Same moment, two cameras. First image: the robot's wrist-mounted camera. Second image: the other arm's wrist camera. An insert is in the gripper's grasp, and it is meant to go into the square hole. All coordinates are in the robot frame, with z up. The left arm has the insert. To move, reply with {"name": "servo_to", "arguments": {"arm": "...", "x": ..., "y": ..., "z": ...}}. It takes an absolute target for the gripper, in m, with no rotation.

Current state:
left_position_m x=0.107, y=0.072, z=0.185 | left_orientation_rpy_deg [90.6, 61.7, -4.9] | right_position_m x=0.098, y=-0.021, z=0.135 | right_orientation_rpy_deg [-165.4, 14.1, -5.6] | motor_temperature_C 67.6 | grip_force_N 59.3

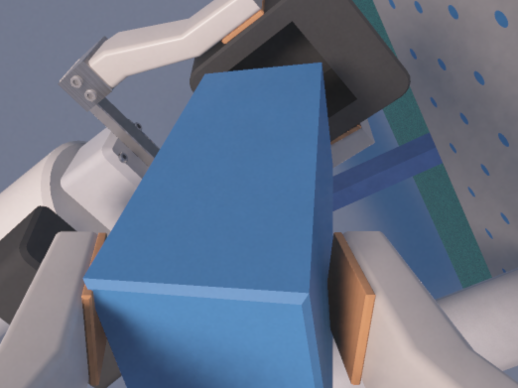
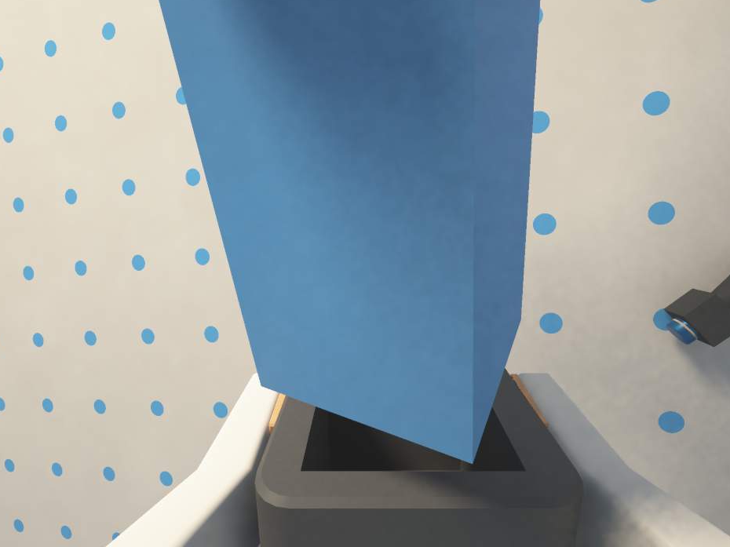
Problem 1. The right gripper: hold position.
{"name": "servo_to", "arguments": {"arm": "right", "x": 0.098, "y": -0.021, "z": 0.135}}
